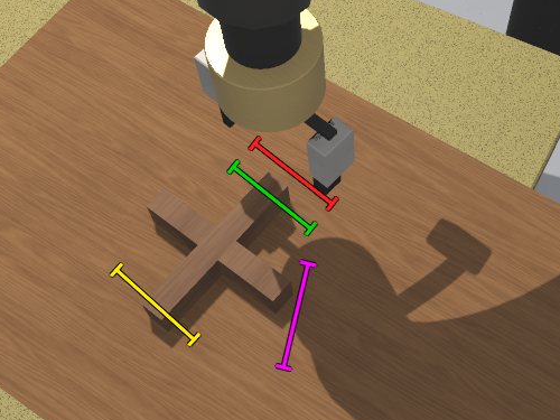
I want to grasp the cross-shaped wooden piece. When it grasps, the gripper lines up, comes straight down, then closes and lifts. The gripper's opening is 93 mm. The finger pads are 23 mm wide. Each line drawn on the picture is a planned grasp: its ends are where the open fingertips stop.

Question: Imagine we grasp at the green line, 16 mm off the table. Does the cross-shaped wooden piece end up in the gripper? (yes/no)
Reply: yes
